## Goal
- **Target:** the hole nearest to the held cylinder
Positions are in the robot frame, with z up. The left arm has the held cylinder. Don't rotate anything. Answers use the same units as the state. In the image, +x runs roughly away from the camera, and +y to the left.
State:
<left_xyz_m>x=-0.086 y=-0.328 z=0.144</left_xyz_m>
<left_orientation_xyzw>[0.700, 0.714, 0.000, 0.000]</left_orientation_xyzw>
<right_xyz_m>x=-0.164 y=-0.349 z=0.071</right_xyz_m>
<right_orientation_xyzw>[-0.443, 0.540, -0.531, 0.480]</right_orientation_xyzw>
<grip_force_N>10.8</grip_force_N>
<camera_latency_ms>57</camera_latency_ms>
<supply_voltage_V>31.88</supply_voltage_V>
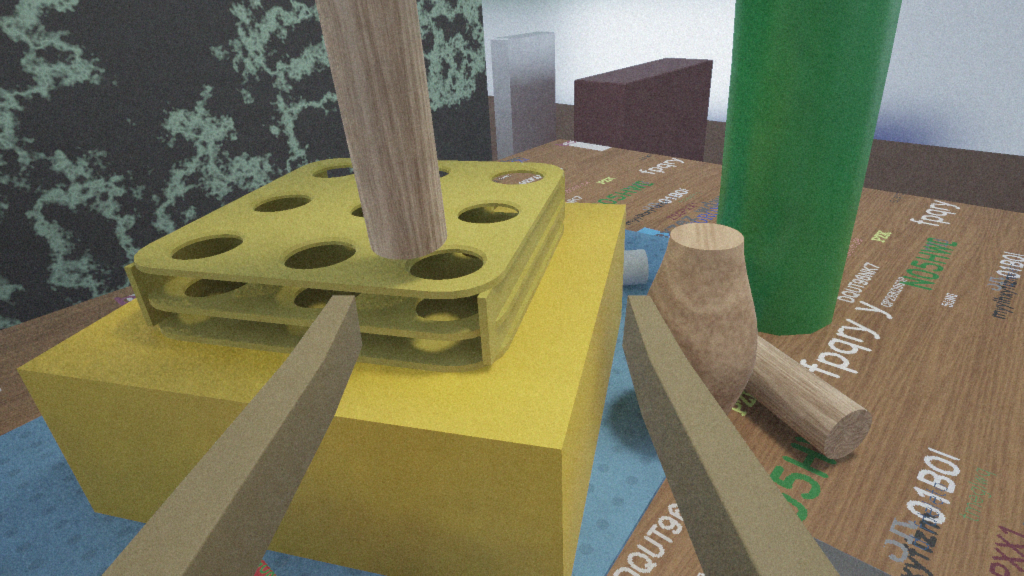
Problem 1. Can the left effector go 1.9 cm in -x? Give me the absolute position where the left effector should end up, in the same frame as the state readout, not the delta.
x=-0.105 y=-0.328 z=0.144

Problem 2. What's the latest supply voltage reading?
31.88 V

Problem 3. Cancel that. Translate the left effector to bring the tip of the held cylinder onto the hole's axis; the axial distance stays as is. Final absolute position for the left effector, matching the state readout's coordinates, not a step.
x=-0.085 y=-0.340 z=0.144
